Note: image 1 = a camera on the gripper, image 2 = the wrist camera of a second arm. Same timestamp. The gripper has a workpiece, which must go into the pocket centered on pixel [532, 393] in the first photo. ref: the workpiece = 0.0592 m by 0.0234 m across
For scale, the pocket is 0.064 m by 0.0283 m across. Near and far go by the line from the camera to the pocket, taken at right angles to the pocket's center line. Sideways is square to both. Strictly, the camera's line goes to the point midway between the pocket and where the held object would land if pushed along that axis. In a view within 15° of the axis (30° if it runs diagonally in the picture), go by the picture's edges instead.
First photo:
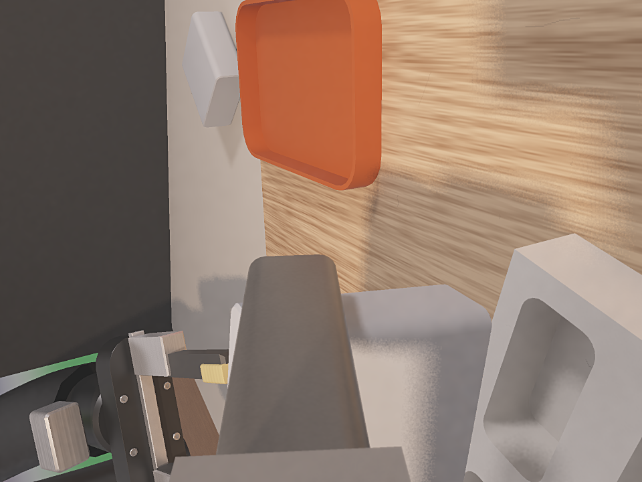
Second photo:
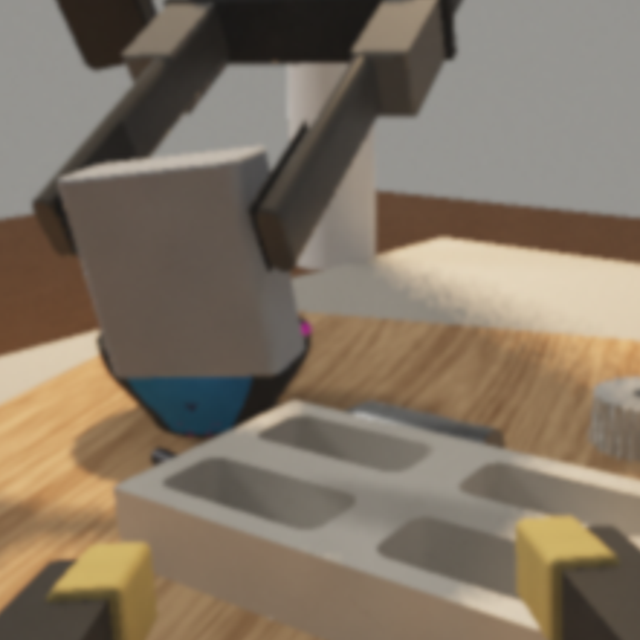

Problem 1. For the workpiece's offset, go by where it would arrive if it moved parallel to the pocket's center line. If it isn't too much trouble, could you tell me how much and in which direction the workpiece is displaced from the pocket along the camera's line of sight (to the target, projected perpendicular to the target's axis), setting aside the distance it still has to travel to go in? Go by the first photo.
15 mm toward the camera
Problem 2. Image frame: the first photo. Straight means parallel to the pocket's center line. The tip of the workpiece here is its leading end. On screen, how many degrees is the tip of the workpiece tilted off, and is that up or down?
8°, down
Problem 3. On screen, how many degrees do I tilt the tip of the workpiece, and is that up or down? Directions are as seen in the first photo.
8°, up
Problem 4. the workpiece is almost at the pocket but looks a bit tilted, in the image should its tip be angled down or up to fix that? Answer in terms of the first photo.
its tip should be angled up.
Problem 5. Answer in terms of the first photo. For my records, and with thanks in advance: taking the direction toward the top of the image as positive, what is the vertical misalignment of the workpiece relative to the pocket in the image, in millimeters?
+8 mm
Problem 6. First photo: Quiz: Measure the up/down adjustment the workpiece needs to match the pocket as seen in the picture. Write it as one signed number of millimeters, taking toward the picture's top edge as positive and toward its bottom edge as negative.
-8 mm
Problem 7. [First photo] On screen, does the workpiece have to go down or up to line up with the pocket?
Down
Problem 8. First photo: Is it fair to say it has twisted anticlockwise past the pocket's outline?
Yes
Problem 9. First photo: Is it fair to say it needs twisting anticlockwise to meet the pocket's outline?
No
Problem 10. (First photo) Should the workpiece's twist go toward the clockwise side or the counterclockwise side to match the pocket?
clockwise
